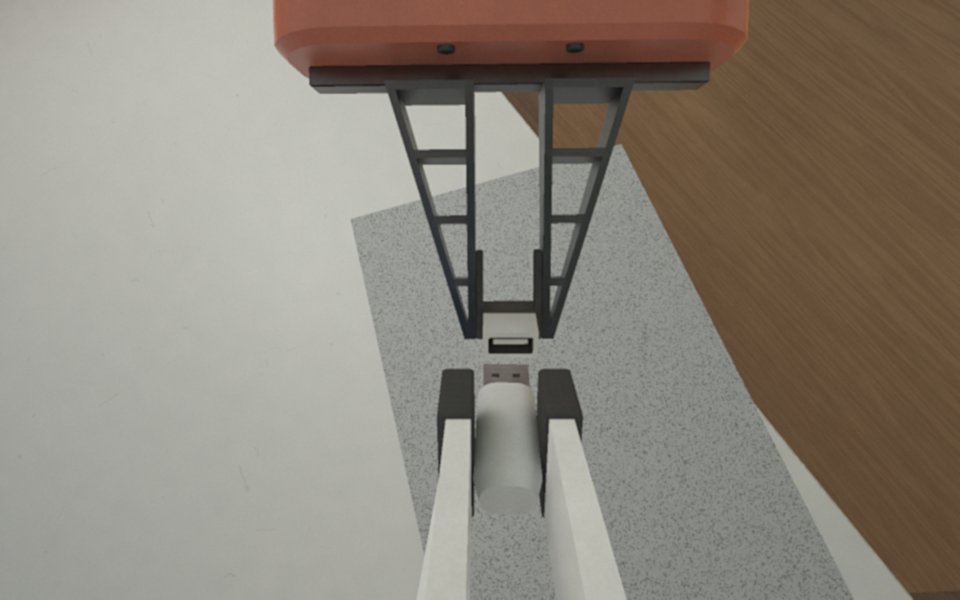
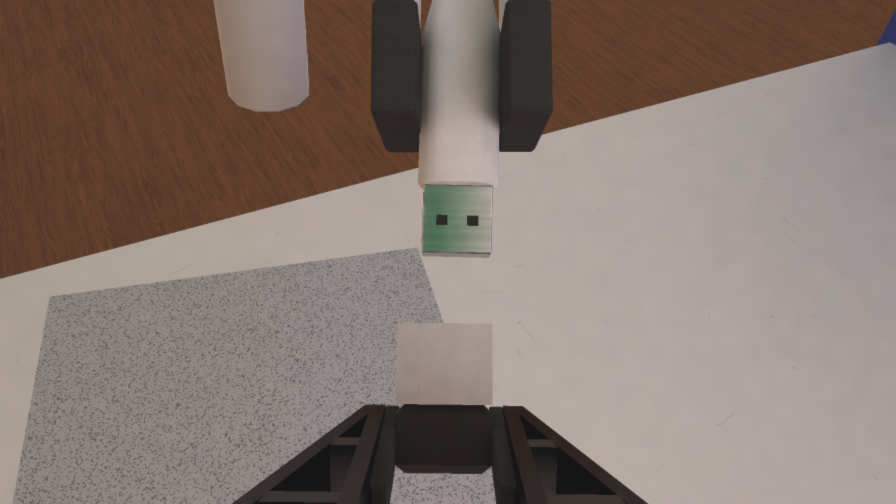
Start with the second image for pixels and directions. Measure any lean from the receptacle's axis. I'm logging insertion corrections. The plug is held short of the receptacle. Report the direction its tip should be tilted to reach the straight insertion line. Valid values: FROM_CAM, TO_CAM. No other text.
FROM_CAM

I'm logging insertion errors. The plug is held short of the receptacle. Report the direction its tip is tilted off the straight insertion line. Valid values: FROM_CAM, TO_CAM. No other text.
TO_CAM

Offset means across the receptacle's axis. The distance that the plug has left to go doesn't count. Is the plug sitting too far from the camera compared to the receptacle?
Yes

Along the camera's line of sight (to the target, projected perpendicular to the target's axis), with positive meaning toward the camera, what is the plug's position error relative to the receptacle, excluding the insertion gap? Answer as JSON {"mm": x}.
{"mm": -1.2}

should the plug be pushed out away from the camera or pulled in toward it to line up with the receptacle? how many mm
pulled in toward the camera, 1.2 mm

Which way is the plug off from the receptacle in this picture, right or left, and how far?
Right, 1.8 mm
